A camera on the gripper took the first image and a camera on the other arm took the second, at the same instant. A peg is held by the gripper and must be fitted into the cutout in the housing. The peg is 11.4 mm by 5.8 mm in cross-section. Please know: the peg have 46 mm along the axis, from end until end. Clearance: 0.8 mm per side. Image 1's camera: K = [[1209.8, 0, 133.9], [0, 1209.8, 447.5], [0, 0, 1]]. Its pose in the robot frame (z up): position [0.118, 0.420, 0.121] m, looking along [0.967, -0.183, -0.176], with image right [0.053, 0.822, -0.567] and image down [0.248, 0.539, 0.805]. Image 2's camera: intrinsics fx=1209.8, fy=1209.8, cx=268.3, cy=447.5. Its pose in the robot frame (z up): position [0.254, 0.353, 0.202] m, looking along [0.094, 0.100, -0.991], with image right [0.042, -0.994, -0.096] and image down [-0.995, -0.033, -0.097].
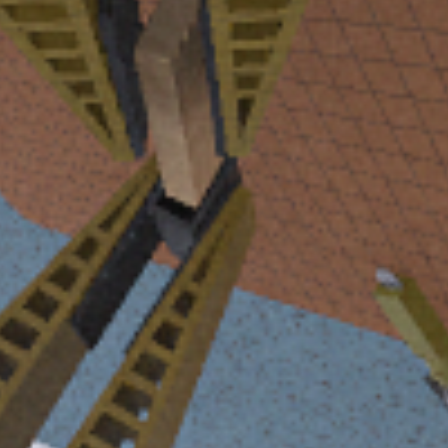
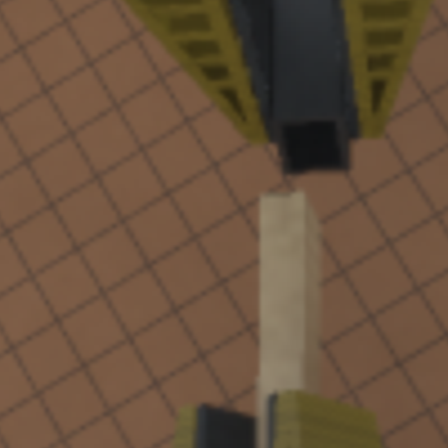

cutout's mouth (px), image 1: (191, 182)
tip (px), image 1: (197, 173)
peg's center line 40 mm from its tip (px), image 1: (175, 43)
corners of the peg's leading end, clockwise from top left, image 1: (196, 137), (227, 150), (197, 209), (166, 195)
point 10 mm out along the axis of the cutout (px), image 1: (183, 161)
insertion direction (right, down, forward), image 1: [0.18, 0.14, 0.97]
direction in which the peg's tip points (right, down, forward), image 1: [0.12, 0.21, 0.97]
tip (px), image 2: (291, 207)
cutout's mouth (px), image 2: (312, 146)
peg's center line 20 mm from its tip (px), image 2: (290, 351)
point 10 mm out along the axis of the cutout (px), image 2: (312, 213)
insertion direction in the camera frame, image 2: [0.01, -0.97, 0.26]
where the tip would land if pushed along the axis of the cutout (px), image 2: (292, 145)
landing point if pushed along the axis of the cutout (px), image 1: (203, 192)
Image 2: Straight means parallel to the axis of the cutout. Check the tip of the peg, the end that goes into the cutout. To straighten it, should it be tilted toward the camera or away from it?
Away from it
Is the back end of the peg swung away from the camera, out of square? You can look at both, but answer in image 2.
Yes
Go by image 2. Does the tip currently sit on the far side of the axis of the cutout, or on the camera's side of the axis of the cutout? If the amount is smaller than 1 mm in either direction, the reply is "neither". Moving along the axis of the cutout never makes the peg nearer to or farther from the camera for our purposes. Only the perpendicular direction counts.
neither
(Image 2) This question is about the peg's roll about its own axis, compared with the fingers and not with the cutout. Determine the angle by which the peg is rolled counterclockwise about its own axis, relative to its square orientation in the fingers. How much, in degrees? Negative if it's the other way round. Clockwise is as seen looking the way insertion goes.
-26
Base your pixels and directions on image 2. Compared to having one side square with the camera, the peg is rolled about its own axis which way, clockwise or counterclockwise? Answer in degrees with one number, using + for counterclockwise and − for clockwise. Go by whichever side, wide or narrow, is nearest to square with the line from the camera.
12
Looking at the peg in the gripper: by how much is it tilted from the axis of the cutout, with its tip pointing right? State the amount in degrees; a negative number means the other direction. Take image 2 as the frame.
0
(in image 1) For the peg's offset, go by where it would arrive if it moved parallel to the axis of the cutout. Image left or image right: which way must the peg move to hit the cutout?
Image left
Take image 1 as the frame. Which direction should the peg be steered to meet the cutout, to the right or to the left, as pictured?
It should be steered to the left.
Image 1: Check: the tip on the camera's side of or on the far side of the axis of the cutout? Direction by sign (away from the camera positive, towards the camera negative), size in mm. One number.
-2.4
